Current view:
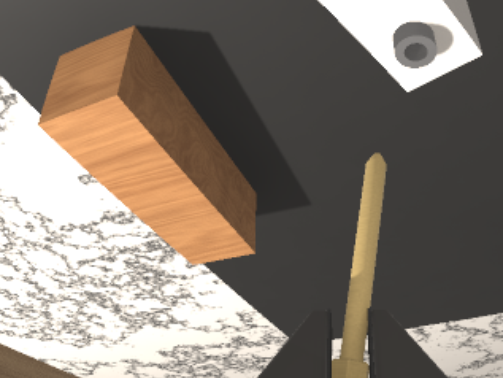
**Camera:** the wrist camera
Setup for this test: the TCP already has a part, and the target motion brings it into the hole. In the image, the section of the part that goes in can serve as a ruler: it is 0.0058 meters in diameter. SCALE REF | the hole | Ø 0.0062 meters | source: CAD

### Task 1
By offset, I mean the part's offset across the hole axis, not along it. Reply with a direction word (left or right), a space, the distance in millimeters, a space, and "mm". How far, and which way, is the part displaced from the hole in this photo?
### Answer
left 13.3 mm
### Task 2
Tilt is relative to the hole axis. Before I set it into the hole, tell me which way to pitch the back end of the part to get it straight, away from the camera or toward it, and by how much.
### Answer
Toward the camera by 5.2°
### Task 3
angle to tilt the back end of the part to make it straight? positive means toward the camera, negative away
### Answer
+5.2°
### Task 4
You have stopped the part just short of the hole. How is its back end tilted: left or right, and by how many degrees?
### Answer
Left, 9.2°
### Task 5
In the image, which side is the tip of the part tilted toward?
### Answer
Right
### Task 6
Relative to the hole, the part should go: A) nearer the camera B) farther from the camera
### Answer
A
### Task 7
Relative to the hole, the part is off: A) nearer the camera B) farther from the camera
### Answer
B
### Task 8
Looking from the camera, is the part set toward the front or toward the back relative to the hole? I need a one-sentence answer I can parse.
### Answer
It is set toward the back.
